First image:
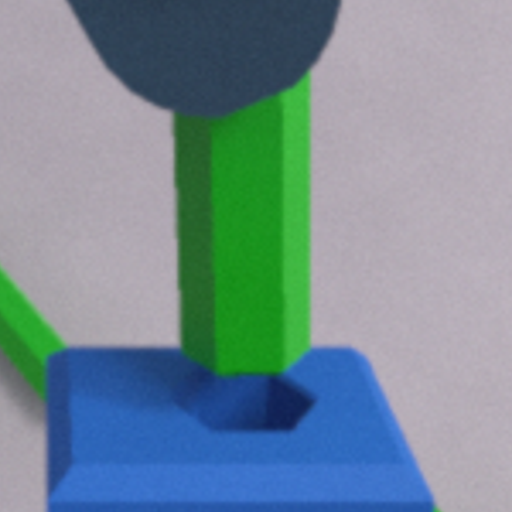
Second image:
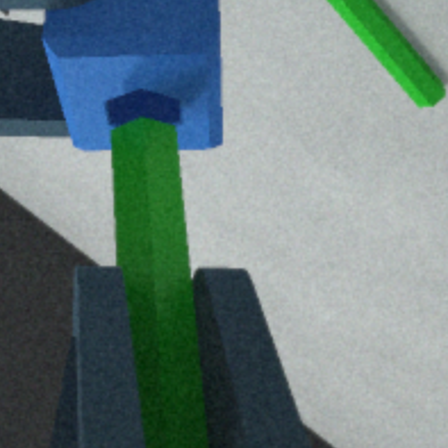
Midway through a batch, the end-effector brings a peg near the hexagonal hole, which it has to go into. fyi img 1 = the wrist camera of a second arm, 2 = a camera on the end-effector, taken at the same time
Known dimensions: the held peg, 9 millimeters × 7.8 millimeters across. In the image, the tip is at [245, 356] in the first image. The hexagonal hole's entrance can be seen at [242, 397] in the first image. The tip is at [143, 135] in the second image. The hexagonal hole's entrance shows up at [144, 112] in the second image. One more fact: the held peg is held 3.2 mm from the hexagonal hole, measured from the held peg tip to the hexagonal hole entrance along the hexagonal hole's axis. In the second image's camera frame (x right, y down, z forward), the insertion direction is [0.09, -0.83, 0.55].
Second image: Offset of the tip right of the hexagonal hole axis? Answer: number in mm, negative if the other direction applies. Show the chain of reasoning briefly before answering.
Tip at [143, 135], hexagonal hole at [144, 112]
Gap along the axis ≈ 3.2 mm
Pushed straight in, it lands at [144, 112]
Its miss has a component of 0.0 px left
Scale that way ≈ 8.25 px/mm
Offset = 0.0 / 8.25 = 0.0 mm
So: 0.0
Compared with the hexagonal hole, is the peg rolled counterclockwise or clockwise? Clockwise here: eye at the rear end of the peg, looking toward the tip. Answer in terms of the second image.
clockwise
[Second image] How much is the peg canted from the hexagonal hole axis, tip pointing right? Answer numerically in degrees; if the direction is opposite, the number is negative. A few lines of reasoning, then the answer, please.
Tip at [143, 135]
30 mm back along its center line: [161, 383]
If it were straight, that would be at [136, 389]
The difference has a component of 24.7 px right
At about 9.98 px/mm, that's 24.7 / 9.98 = 2.5 mm
Its rear end leans asin(2.5 / 30) = 5° that way, so its tip points left
So: -5
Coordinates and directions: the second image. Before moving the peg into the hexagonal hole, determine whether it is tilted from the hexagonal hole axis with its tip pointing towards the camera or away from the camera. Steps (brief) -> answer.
If it were straight, the peg would be seen about 60° from end-on
It's seen about 56° from end-on
Its rear end leans 60 - 56 = 4° towards the camera, so its tip points away from the camera
So: away
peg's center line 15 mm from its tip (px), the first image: [241, 144]
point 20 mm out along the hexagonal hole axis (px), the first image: [260, 123]
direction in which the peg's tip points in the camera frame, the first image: [0.06, 0.95, 0.29]
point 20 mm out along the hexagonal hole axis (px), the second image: [139, 267]
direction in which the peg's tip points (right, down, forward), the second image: [0.01, -0.79, 0.61]
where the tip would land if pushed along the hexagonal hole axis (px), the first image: [243, 397]
